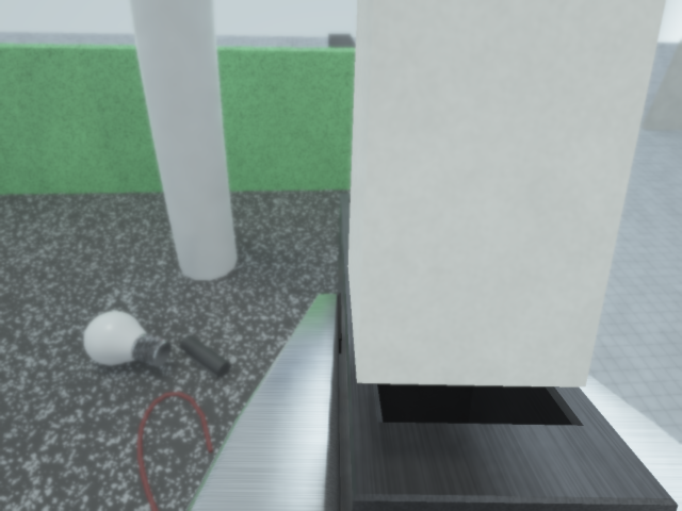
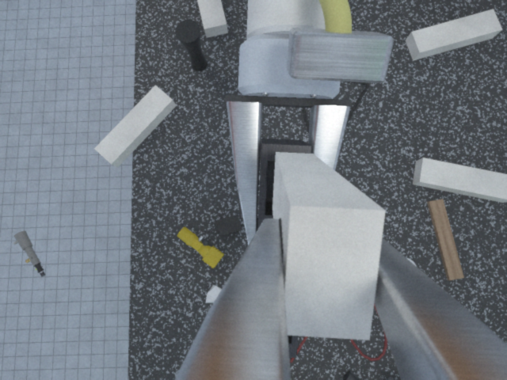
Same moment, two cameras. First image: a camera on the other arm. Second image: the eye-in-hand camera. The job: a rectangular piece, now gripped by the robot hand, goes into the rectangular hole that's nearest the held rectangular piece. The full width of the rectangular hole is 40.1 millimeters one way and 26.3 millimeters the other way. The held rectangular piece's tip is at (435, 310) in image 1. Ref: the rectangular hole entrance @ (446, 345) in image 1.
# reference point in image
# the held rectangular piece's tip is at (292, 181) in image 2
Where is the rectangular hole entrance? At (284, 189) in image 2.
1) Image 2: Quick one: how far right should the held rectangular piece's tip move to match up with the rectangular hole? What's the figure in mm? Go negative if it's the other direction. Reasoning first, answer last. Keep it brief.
Leading end at (292, 181), rectangular hole at (284, 189)
Gap along the axis ≈ 10.7 mm
Pushed straight in, it lands at (291, 178)
Its miss has a component of 6.8 px right
Scale that way ≈ 1.38 px/mm
Offset = 6.8 / 1.38 = 4.9 mm
Answer: -4.9

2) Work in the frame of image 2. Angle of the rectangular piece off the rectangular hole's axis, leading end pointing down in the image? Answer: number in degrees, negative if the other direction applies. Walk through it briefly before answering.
Leading end at (292, 181)
50 mm back along its center line: (299, 197)
If it were straight, that would be at (299, 196)
The difference has a component of 1.6 px down in the image
At about 1.77 px/mm, that's 1.6 / 1.77 = 0.9 mm
Its back end leans asin(0.9 / 50) = 1° that way, so its leading end points up in the image
Answer: -1

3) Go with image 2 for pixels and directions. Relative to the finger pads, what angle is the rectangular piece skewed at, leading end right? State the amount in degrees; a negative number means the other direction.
0

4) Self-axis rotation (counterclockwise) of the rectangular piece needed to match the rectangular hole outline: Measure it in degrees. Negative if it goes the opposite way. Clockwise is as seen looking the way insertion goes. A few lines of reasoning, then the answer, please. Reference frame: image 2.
Across its leading end, its midline runs from (274, 180) to (311, 182)
Matched to the rectangular hole, that would run from (274, 180) to (311, 182)
So it's rolled about 0°
Answer: 0

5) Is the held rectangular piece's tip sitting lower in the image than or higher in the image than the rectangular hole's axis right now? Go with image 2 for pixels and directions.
Higher

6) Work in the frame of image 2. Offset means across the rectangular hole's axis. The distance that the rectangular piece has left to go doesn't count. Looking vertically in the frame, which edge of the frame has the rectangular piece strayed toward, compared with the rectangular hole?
The top edge

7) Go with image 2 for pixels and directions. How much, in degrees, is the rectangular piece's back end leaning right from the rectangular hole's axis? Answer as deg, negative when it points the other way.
0
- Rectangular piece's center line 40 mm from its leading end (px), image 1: (462, 24)
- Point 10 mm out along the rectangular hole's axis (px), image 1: (451, 293)
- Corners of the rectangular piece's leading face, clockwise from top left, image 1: (348, 266), (480, 269), (585, 387), (357, 382)
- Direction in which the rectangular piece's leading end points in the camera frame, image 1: [-0.03, 0.96, 0.29]
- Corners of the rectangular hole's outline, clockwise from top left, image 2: (267, 161), (304, 163), (300, 217), (265, 215)
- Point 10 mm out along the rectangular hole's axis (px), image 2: (285, 192)
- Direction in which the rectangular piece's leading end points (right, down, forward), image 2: [0.04, -0.19, 0.98]
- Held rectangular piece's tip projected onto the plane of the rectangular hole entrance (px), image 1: (429, 371)
